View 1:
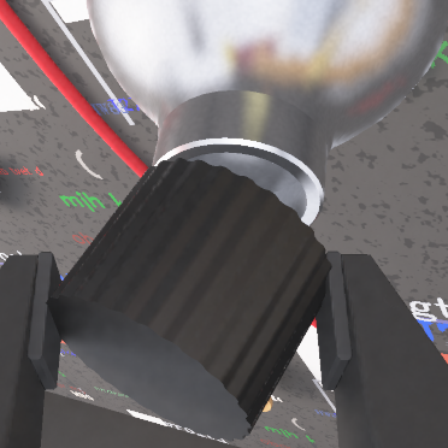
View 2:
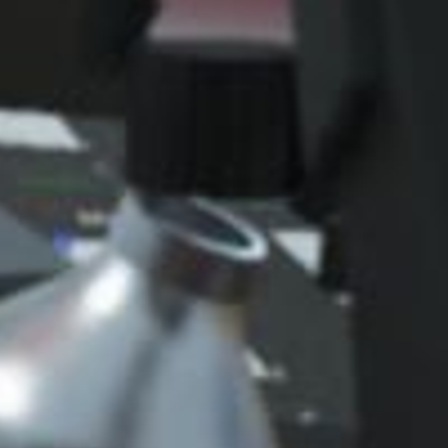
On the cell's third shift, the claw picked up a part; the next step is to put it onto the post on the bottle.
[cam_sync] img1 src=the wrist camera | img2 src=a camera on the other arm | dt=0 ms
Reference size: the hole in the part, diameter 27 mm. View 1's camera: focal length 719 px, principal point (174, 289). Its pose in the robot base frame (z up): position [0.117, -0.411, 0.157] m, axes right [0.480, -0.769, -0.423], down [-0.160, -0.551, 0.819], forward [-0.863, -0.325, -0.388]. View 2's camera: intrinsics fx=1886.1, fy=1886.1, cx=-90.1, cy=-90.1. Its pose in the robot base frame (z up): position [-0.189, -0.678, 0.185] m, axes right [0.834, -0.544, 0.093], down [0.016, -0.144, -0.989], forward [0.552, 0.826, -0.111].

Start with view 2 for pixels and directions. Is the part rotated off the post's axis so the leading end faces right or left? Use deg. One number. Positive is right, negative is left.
21
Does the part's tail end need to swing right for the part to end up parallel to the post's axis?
Yes
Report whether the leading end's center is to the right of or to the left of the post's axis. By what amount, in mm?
Right, 0.5 mm
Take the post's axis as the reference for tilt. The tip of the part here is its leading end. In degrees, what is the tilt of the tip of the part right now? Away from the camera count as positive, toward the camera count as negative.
-3°
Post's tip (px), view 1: (234, 199)
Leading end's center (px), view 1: (231, 239)
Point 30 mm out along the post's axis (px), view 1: (206, 388)
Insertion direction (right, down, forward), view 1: [0.16, -0.87, 0.47]
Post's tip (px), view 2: (197, 219)
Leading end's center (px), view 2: (215, 184)
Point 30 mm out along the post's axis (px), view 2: (265, 62)
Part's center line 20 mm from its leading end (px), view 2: (217, 67)
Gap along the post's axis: 7.1 mm
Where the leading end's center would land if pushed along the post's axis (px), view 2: (199, 221)
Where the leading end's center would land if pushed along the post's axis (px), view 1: (237, 199)
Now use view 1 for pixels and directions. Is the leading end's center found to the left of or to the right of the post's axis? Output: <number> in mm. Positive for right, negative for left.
0.4
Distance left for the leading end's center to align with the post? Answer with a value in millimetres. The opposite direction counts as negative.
0.4
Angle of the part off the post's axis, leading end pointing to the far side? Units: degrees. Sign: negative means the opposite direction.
-1
